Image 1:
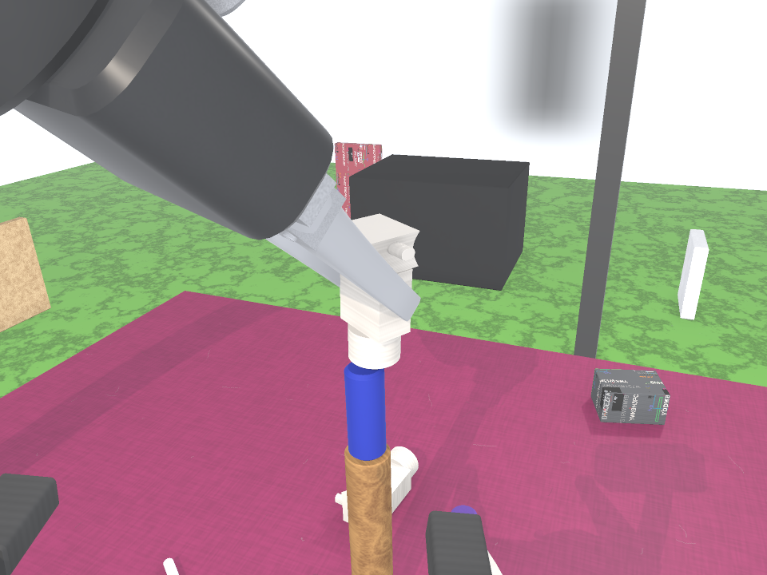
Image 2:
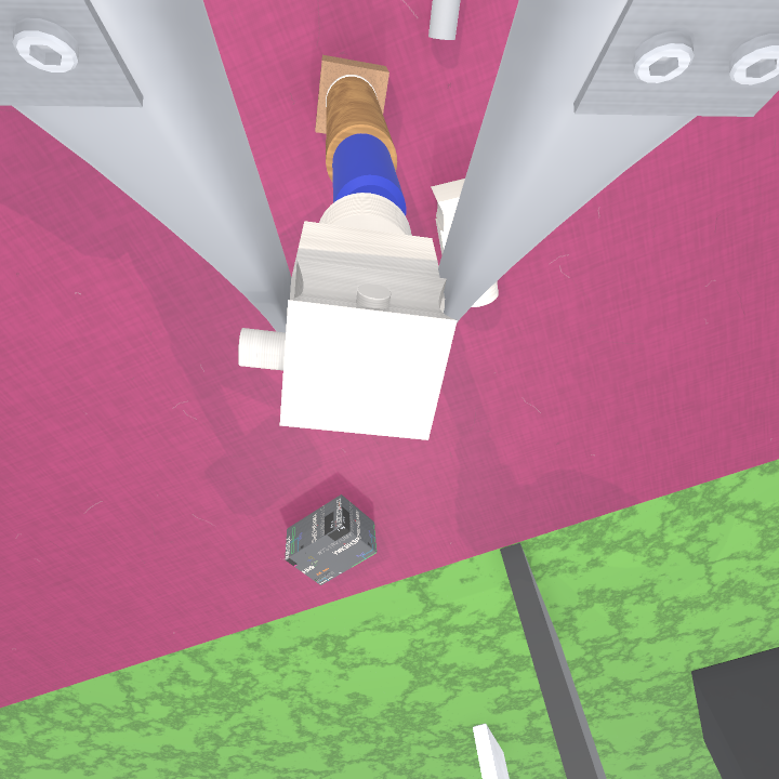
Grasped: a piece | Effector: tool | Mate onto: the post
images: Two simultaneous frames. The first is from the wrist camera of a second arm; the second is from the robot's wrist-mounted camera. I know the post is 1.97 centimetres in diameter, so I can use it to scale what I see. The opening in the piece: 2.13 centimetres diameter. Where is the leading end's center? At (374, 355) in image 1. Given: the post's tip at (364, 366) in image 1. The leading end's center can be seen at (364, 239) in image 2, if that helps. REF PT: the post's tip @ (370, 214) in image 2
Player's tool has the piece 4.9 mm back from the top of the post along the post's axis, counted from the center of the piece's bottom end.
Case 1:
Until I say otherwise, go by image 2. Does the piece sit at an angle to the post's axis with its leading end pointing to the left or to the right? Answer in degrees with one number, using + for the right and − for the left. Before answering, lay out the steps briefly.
Leading end at (364, 239)
50 mm back along its center line: (363, 332)
If it were straight, that would be at (376, 332)
The difference has a component of 12.3 px to the left
At about 4.98 px/mm, that's 12.3 / 4.98 = 2.5 mm
Its rear end leans asin(2.5 / 50) = 3° that way, so its leading end points to the right
=> 3
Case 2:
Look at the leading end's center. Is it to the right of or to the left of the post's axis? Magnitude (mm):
Left, 2.7 mm
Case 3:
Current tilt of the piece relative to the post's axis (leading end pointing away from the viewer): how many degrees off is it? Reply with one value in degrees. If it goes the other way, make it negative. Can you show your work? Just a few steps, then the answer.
Leading end at (364, 239)
50 mm back along its center line: (363, 332)
If it were straight, that would be at (376, 332)
The difference has a component of 1.6 px toward the viewer
At about 4.35 px/mm, that's 1.6 / 4.35 = 0.4 mm
Its rear end leans asin(0.4 / 50) = 0° that way
=> 0
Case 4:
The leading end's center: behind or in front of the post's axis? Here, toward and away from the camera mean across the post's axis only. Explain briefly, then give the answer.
Image 2: leading end at (364, 239), post at (370, 214)
Image 1: leading end at (374, 355), post at (364, 366)
Let g be the gap along the axis, d the offset away from image 2's camera, and s the offset to the right in image 2
s ≈ -2.7 mm
In image 2 it looks 6.2 mm out along the axis: 0.33 g + 0.94 d + 0.02 s = 6.2
In image 1 it looks 5.3 mm out along the axis: 0.86 g + 0.4 d + 0.33 s = 5.3
Solving: g = 4.9 mm, d = 4.9 mm
=> Behind
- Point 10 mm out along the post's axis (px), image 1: (363, 348)
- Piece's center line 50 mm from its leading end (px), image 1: (375, 260)
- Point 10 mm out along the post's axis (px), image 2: (372, 227)
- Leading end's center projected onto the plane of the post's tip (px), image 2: (363, 233)
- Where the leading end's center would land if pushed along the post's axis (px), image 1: (374, 363)
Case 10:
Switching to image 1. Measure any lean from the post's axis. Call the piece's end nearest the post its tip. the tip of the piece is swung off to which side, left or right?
left
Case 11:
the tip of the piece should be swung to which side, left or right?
right
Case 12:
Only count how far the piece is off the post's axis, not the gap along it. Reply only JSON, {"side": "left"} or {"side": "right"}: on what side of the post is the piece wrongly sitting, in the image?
{"side": "right"}
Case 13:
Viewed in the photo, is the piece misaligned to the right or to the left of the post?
Right
